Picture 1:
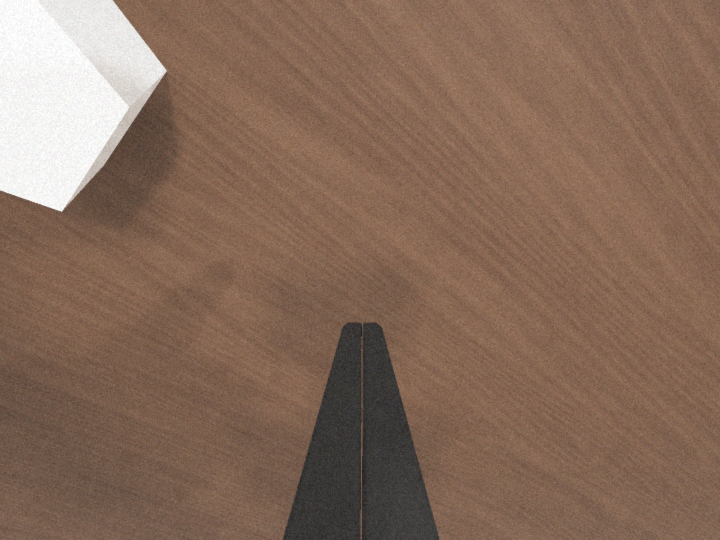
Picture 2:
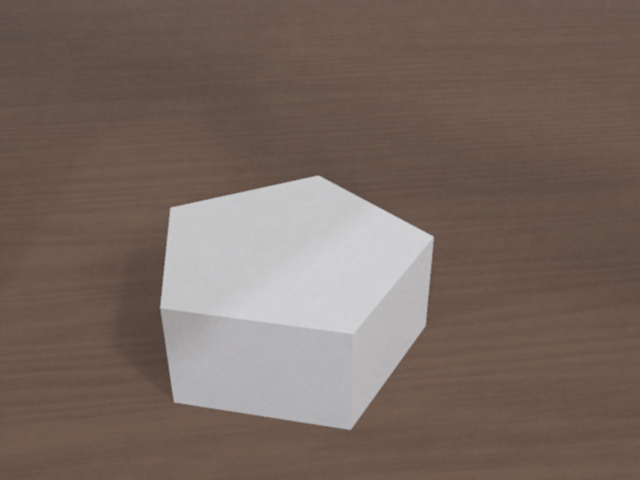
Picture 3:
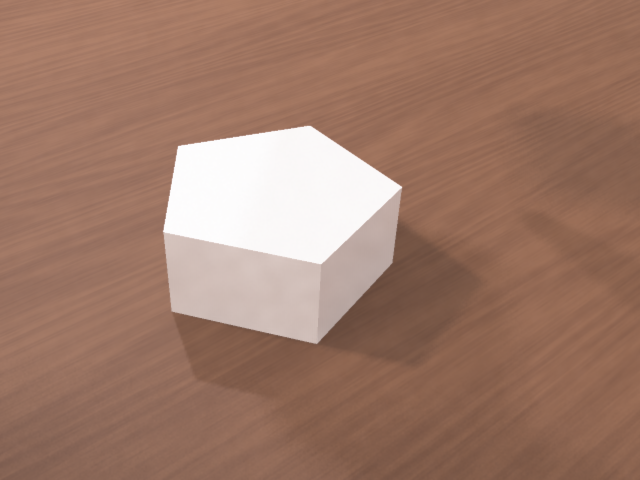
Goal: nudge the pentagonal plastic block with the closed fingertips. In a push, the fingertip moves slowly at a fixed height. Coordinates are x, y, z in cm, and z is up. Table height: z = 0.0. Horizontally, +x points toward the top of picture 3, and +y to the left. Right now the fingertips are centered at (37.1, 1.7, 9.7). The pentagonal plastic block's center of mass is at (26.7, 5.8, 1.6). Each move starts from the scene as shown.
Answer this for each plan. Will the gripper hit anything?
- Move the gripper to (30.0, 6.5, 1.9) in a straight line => Yes.
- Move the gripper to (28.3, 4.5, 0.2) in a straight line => Yes.
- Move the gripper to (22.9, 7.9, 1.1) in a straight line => Yes.
